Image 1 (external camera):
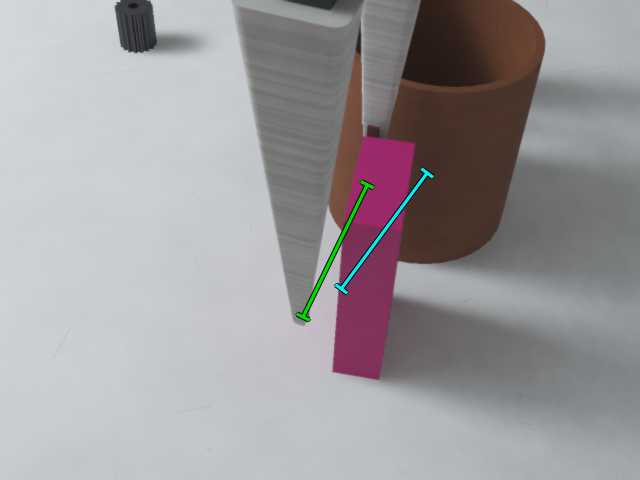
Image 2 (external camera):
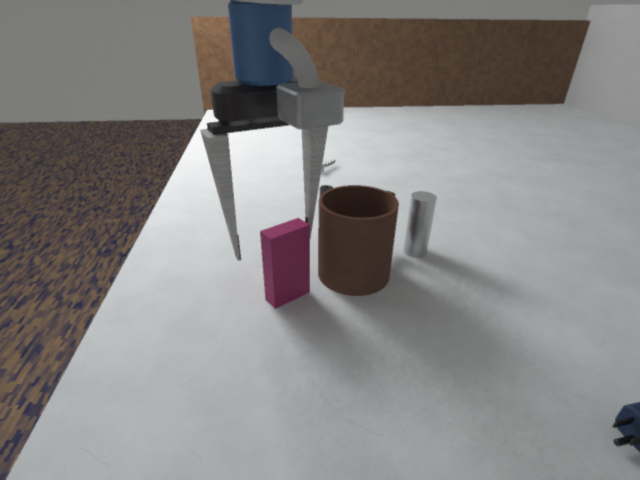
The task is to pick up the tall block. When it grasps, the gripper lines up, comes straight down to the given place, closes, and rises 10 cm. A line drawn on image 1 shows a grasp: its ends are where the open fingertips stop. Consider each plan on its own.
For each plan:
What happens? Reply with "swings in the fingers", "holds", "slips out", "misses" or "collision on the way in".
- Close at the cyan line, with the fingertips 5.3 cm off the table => collision on the way in
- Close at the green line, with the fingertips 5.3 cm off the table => slips out
